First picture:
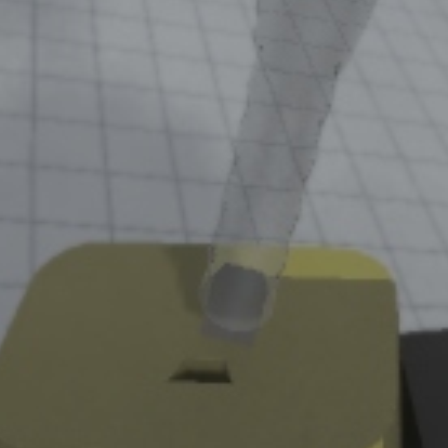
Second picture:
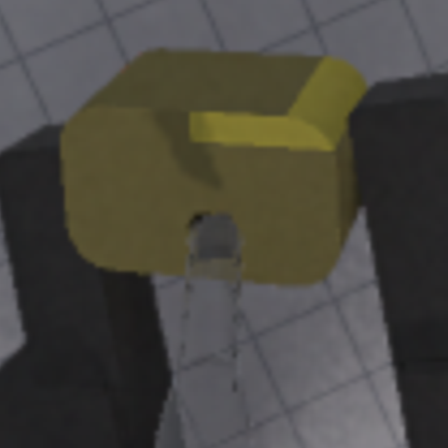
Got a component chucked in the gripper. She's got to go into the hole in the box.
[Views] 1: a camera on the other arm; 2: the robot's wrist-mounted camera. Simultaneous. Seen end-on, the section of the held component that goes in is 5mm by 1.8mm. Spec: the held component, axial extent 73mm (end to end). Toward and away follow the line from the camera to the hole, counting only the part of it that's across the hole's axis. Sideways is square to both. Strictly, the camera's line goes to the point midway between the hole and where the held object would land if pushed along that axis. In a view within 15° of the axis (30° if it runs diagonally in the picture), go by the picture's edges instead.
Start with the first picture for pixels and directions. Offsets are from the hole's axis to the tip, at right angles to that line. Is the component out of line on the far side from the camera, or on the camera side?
On the far side from the camera, 1.1 mm.
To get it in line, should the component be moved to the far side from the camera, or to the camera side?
To the camera side, 1.1 mm.
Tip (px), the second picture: (216, 220)
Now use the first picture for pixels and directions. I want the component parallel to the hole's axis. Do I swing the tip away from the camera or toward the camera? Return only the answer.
Toward
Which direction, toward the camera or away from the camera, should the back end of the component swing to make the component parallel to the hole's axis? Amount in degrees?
Away, 8.0 degrees
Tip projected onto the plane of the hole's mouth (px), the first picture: (230, 354)
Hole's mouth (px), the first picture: (201, 370)
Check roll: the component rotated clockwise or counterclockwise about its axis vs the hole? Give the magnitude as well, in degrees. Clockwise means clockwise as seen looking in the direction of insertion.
Clockwise, 0.3 degrees
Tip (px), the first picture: (227, 332)
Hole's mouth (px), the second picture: (206, 222)
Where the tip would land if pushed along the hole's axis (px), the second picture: (222, 210)
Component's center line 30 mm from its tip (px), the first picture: (293, 80)
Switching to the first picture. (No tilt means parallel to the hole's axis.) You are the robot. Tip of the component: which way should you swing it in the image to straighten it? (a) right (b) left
a
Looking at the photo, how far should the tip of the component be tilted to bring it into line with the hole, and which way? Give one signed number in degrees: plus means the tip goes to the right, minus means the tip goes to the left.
14.2°
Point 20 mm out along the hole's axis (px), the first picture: (177, 195)
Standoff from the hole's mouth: 2.7 mm
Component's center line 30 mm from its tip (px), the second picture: (208, 367)
